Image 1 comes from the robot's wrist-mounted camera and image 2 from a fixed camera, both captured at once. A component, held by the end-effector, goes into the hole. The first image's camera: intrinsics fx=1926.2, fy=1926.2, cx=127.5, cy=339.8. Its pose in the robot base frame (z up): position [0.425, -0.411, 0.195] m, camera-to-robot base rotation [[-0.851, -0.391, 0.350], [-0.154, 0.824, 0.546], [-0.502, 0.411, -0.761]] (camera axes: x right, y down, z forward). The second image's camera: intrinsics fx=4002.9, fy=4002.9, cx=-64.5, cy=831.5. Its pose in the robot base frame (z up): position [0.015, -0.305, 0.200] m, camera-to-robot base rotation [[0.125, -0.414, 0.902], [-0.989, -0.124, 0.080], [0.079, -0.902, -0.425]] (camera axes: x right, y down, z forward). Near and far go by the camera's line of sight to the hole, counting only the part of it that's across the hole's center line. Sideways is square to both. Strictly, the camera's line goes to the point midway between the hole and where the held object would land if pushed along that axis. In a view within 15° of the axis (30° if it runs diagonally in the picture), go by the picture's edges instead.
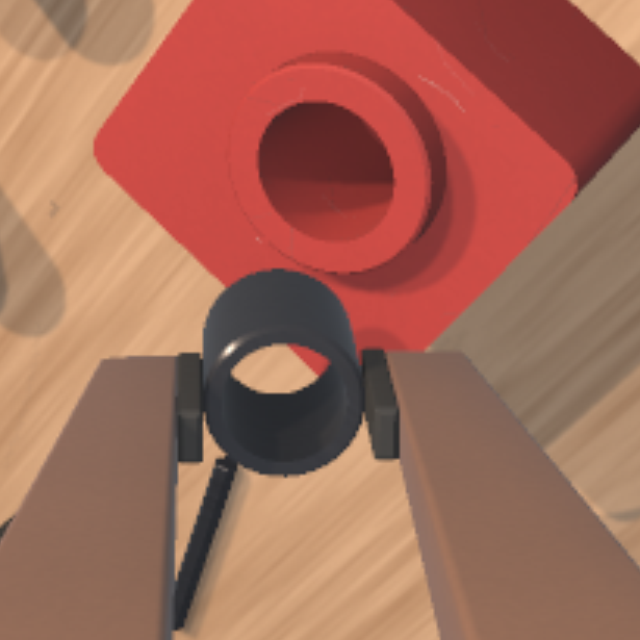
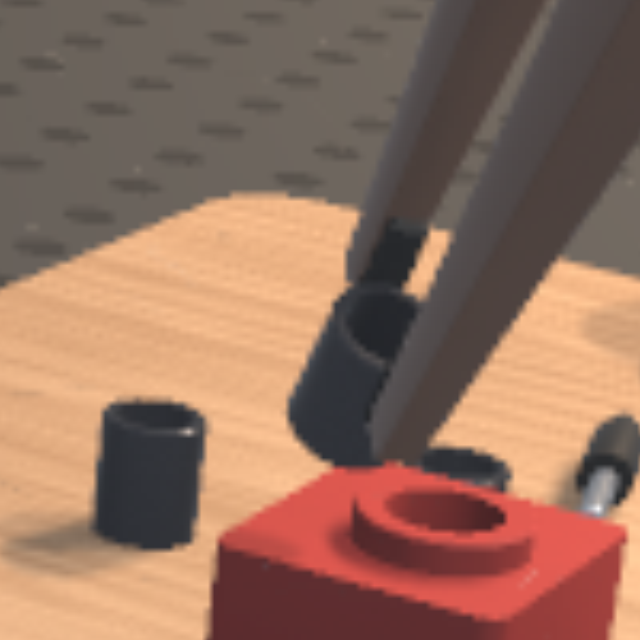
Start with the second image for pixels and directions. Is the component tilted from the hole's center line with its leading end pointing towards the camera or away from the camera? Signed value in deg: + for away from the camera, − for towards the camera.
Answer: 26
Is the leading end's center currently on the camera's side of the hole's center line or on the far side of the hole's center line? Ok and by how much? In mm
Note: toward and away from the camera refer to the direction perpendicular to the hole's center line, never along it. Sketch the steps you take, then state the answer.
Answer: The second image: leading end at [344, 423], hole at [445, 510]
The first image: leading end at [277, 340], hole at [324, 172]
Let g be the gap along the axis, d the offset away from the second image's camera, and s the offset to the right in the second image
s ≈ -13.5 mm
In the second image it looks 8.8 mm out along the axis: 0.94 g + 0.34 d = 8.8
In the first image it looks 9.9 mm across the axis (down is positive): -0.85 d - 0.52 s = 9.9
Solving: g = 10.6 mm, d = -3.4 mm
Final answer: 3.4 mm to the camera's side
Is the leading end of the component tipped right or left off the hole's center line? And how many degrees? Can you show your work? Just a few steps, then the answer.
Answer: Leading end at [344, 423]
10 mm back along its center line: [371, 368]
If it were straight, that would be at [354, 345]
The difference has a component of 20.3 px right
At about 8.38 px/mm, that's 20.3 / 8.38 = 2.4 mm
Its back end leans asin(2.4 / 10) = 14° that way, so its leading end points left
Final answer: 14° left
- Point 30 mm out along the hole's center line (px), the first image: [180, 289]
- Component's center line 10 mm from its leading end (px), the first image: [281, 375]
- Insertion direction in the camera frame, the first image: [0.50, -0.41, 0.76]
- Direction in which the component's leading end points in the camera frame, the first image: [0.04, -0.34, 0.94]
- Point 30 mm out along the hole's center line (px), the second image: [478, 275]
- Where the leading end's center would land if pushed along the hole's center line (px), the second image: [333, 506]
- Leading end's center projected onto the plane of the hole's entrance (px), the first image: [322, 297]
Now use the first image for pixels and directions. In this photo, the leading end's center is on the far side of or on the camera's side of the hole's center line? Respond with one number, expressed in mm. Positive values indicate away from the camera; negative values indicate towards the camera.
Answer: 10.2
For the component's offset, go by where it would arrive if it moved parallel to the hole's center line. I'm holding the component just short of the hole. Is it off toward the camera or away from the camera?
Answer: It's off away from the camera.
